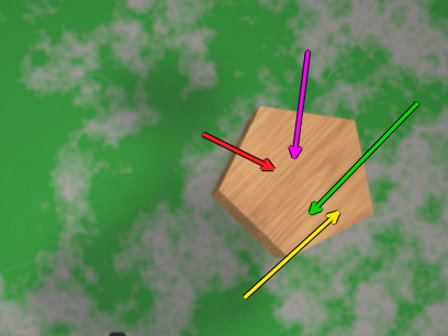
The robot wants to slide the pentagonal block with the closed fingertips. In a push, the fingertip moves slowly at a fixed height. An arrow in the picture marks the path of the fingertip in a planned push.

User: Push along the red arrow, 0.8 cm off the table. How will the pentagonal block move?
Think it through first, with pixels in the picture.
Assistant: The push goes from [204, 134] to [272, 168].
In the picture, it goes mostly right.
The center of mass is at [291, 180].
The push's line passes through the center of mass.
Pushing right, through the center of mass, slides it with almost no turn.
Answer: It slides along with almost no turn.
